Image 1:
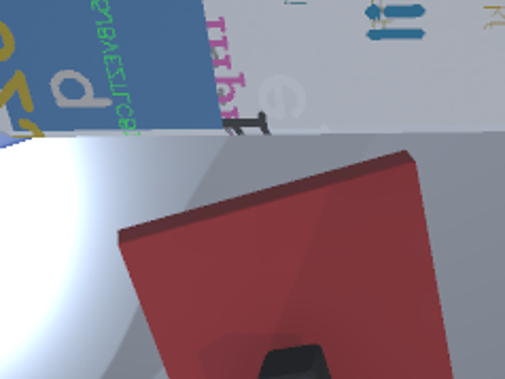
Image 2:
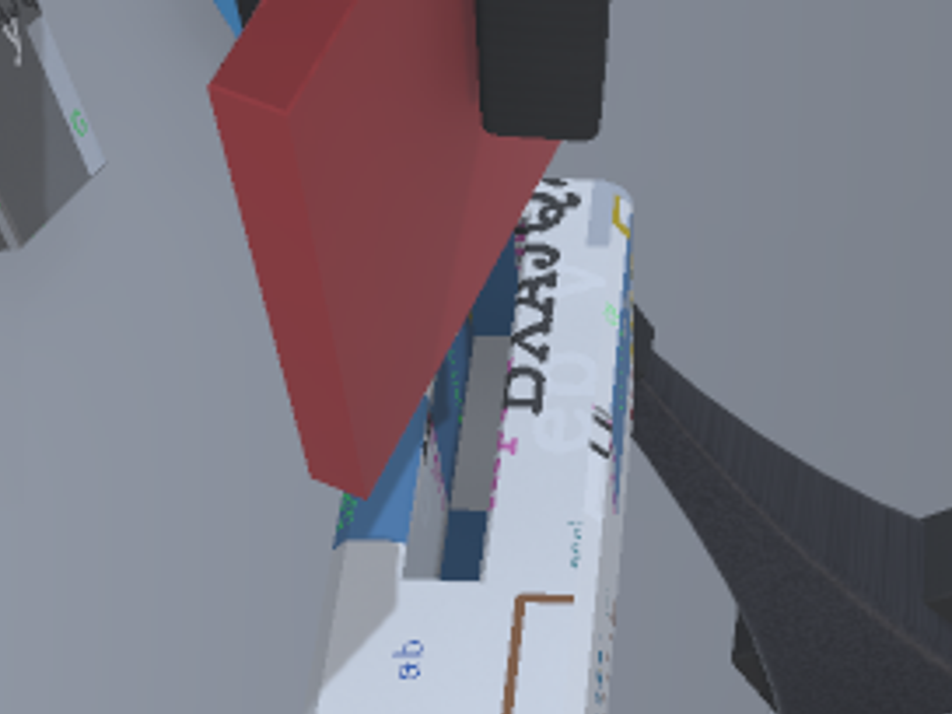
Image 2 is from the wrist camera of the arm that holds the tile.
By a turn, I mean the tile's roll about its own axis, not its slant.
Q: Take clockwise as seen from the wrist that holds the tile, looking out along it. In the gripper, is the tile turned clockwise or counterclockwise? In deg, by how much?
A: 19.1 degrees clockwise
